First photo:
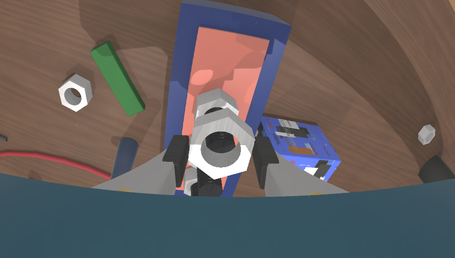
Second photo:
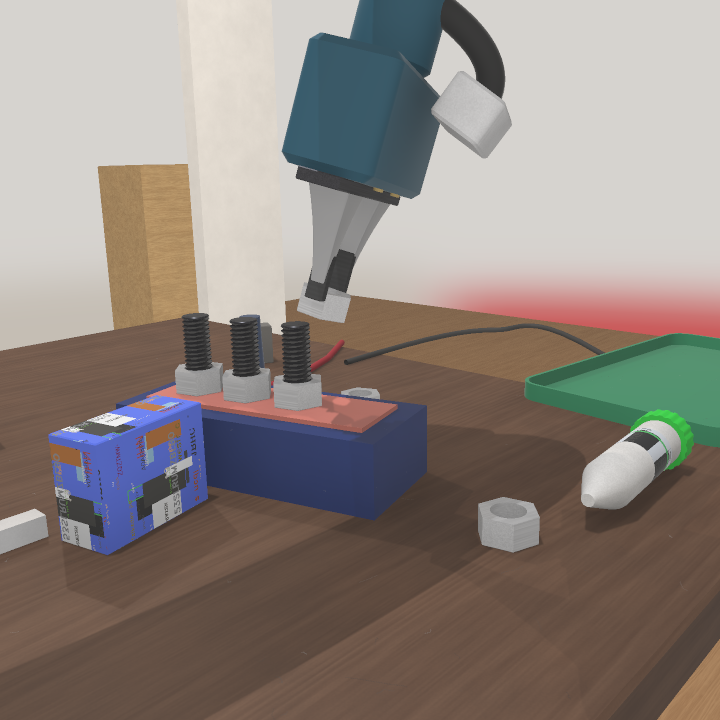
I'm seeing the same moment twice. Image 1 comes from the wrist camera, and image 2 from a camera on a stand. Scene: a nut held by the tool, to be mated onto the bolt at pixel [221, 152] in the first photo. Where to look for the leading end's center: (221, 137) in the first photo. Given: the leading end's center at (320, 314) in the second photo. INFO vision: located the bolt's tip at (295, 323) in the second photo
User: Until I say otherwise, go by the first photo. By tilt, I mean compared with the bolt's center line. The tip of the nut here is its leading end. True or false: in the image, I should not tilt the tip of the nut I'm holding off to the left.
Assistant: False
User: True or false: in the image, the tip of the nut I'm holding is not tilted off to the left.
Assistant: True
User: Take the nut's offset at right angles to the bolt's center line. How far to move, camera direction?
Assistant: 14.2 mm away from the camera.
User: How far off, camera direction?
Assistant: 14.2 mm too close to the camera.
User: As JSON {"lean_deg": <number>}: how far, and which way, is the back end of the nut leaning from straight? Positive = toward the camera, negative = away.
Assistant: {"lean_deg": 16}
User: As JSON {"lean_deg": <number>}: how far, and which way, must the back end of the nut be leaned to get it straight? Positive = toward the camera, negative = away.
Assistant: {"lean_deg": -16}
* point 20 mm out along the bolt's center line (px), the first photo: (226, 181)
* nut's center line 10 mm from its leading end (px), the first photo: (220, 146)
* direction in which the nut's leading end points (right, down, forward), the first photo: [-0.02, -0.36, 0.93]
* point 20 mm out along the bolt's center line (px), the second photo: (293, 286)
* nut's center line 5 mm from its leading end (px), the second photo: (322, 305)
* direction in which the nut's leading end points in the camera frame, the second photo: [-0.27, 0.94, 0.21]
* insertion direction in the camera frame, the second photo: [0.02, 0.97, 0.24]
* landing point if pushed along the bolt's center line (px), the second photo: (320, 324)
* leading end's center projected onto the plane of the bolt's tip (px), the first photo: (220, 130)
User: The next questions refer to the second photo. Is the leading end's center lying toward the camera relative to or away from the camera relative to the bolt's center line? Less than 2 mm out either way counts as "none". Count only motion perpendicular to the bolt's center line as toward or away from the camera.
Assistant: toward
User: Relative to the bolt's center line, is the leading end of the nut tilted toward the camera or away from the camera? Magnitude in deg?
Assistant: 1° toward
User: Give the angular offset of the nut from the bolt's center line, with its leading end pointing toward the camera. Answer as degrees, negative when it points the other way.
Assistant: 1
